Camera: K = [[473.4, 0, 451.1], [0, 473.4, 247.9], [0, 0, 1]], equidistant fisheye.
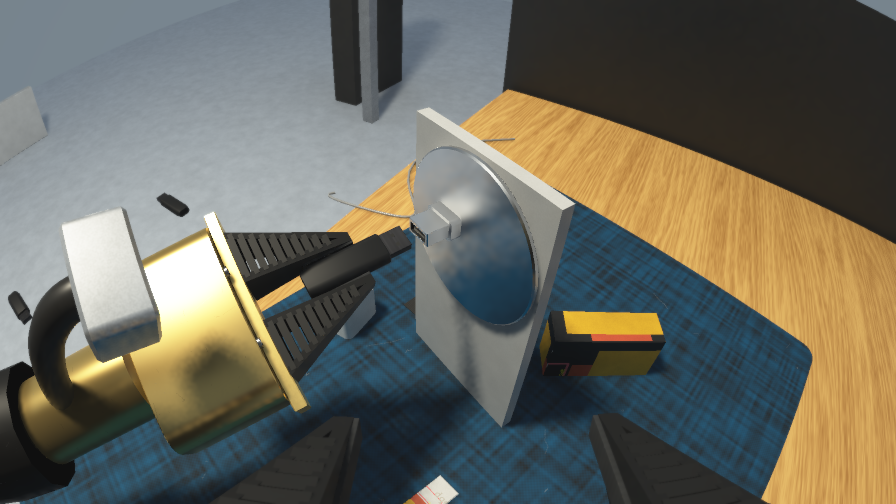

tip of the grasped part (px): [405, 236]
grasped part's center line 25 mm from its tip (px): [359, 259]
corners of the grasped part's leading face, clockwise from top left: [399, 225], [412, 244], [411, 248], [398, 229]
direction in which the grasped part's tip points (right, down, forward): [0.83, -0.43, 0.37]
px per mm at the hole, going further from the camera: 0.9
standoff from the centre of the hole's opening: 9.1 mm
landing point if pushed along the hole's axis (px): [421, 230]
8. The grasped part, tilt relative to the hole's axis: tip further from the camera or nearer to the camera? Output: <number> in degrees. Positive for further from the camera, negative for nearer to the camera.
-7
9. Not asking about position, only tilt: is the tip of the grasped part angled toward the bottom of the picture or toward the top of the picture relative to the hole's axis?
up
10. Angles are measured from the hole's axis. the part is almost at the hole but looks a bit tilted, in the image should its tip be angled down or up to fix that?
its tip should be angled down.
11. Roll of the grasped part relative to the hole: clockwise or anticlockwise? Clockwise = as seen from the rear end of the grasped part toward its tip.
clockwise
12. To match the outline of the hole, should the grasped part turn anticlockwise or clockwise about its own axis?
anticlockwise
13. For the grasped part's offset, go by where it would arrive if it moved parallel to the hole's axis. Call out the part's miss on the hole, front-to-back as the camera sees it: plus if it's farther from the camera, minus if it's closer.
-4.2 mm
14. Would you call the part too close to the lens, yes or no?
Yes
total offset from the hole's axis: 4.2 mm
